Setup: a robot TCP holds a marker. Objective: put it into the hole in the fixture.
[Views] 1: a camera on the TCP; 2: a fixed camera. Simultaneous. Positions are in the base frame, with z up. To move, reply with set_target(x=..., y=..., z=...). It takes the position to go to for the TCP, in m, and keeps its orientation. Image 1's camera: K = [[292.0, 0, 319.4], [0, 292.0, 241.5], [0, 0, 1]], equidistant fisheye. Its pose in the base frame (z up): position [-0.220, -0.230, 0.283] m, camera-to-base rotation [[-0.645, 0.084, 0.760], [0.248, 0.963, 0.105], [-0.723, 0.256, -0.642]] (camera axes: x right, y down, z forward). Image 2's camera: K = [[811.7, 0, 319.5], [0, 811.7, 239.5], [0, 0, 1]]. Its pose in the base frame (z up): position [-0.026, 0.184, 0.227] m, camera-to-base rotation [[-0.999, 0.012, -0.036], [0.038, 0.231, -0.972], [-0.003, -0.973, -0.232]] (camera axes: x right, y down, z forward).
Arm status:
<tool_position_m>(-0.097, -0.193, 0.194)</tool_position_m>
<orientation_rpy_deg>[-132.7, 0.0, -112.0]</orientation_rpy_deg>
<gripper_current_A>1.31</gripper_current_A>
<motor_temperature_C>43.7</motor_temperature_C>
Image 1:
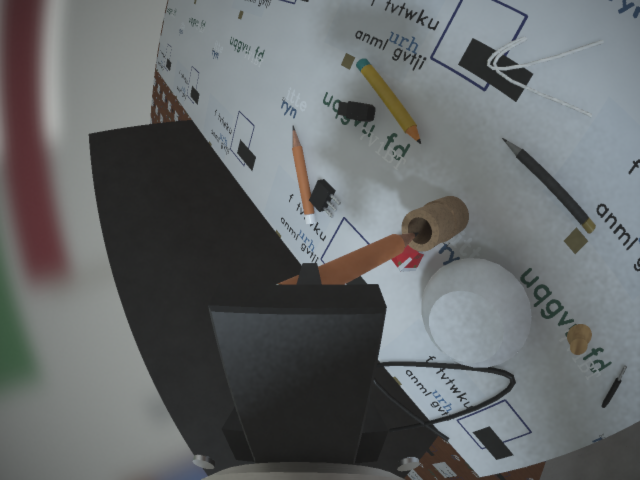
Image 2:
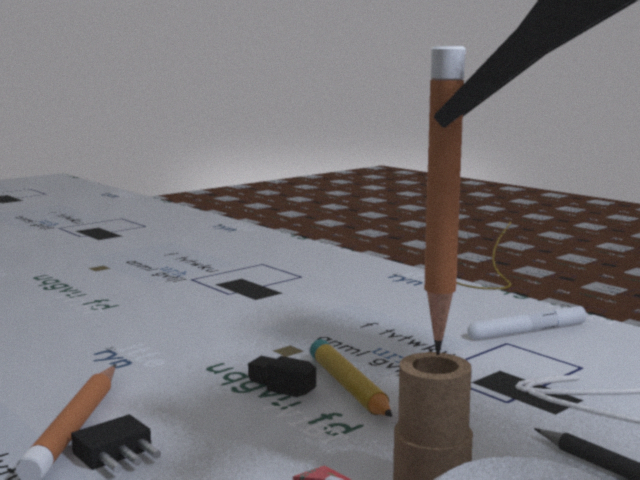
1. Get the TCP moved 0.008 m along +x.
set_target(x=-0.089, y=-0.193, z=0.194)
